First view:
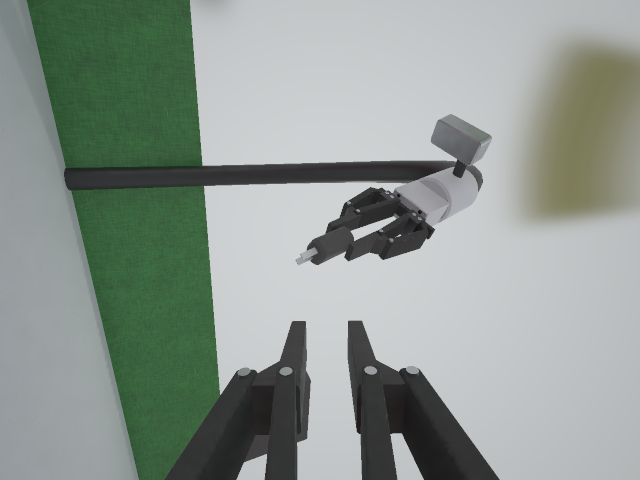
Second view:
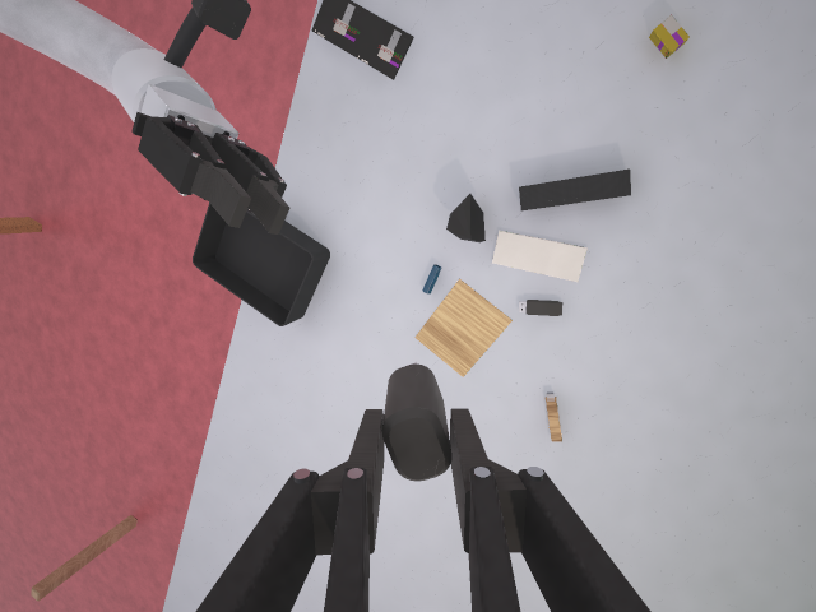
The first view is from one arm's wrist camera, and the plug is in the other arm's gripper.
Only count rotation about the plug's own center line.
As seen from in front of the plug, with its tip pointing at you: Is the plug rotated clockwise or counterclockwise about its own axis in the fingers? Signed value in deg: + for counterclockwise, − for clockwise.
-19
